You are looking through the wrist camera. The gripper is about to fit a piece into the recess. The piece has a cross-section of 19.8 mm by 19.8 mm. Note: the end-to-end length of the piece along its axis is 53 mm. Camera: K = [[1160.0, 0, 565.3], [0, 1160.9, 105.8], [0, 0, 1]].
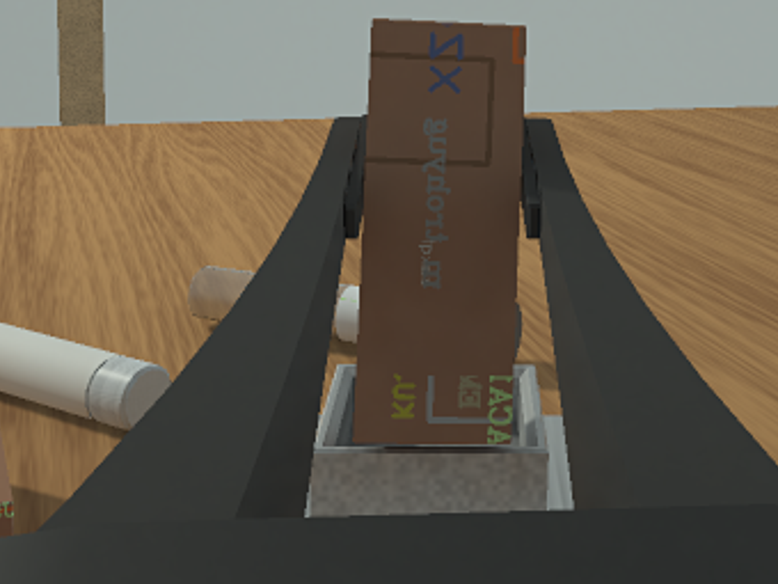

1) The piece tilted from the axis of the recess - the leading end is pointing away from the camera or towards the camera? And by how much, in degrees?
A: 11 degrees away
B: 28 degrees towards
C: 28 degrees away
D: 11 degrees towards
D

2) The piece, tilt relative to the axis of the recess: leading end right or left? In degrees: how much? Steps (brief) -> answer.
Leading end at (432, 426)
50 mm back along its center line: (447, 54)
If it were straight, that would be at (441, 55)
The difference has a component of 6.6 px right
At about 7.62 px/mm, that's 6.6 / 7.62 = 0.9 mm
Its rear end leans asin(0.9 / 50) = 1° that way, so its leading end points left
Answer: 1 degree left

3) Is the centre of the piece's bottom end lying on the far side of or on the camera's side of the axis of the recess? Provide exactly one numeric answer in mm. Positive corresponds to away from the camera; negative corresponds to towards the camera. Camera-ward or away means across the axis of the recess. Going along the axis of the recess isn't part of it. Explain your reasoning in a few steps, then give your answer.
Leading end at (432, 426), recess at (434, 403)
Gap along the axis ≈ 2.2 mm
Pushed straight in, it lands at (432, 442)
Its miss has a component of 38.9 px towards the camera
Scale that way ≈ 2.98 px/mm
Offset = 38.9 / 2.98 = 13.1 mm
Answer: -13.1

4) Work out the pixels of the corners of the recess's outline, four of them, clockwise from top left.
(352, 369), (519, 370), (528, 442), (333, 441)

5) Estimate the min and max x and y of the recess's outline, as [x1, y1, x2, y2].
[333, 369, 528, 442]

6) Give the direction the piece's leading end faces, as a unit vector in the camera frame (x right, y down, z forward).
[-0.04, 1.00, -0.05]

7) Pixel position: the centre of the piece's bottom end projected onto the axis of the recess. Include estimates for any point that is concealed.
(434, 388)
